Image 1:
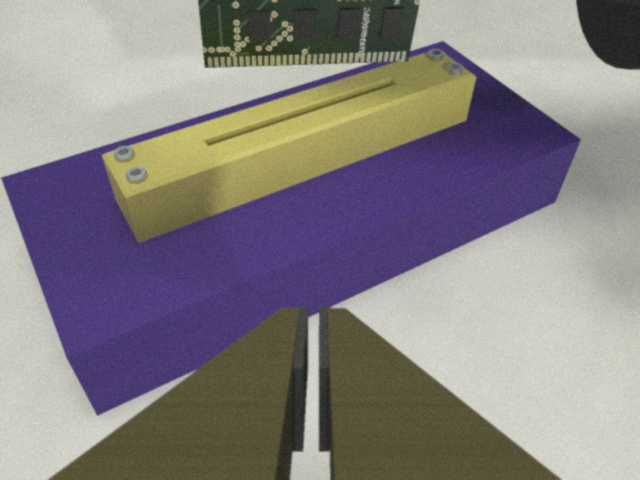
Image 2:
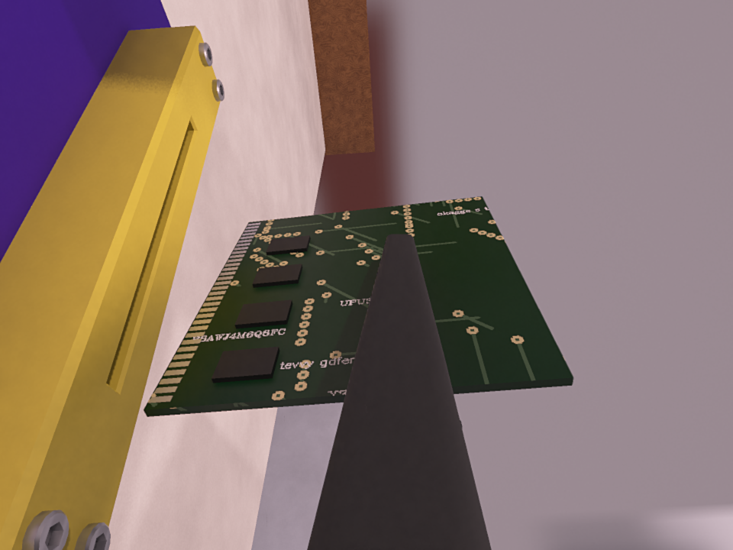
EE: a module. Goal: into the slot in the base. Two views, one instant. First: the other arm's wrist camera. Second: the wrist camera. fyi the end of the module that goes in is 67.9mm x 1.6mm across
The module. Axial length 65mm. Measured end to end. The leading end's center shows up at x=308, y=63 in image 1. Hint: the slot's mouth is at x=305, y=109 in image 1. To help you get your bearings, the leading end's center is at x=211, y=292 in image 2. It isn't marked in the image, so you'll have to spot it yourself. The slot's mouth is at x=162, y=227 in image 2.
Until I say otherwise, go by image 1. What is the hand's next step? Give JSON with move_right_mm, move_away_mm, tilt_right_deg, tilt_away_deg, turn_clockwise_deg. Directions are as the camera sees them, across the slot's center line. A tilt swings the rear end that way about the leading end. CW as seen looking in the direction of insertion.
{"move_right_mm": -0.8, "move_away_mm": -15.2, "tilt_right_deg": -2, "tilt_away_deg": 3, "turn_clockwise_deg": -22}
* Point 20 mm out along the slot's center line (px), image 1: x=305, y=52
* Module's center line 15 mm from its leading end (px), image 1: x=310, y=22
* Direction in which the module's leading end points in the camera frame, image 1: [-0.06, 0.63, 0.77]
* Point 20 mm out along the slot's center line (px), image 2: x=258, y=220
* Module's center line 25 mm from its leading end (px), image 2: x=323, y=281
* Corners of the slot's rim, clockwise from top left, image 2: x=191, y=118, x=196, y=130, x=119, y=390, x=108, y=382
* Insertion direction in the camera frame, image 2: [-1.00, 0.06, 0.02]
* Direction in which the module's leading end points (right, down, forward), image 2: [-0.99, 0.10, 0.09]
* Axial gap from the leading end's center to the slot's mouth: 7 mm
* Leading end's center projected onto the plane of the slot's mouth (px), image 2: x=178, y=294
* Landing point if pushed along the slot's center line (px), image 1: x=308, y=83
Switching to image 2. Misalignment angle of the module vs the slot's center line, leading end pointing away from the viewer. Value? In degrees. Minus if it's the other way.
3
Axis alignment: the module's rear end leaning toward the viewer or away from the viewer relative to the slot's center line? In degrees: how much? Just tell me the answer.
3° toward
